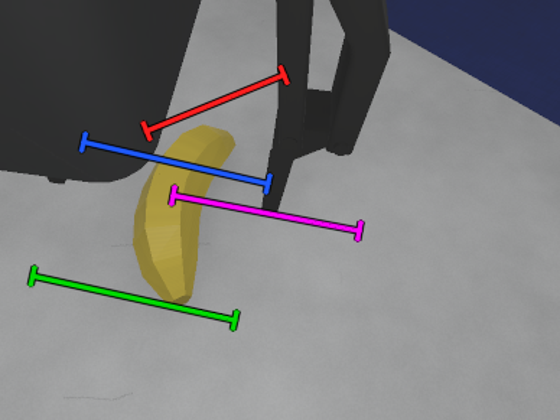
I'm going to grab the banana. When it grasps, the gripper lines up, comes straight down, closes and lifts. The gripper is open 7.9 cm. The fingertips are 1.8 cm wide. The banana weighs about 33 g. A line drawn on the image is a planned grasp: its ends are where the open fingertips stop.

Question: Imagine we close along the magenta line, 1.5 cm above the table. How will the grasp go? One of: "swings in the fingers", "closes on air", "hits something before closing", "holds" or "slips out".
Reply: hits something before closing
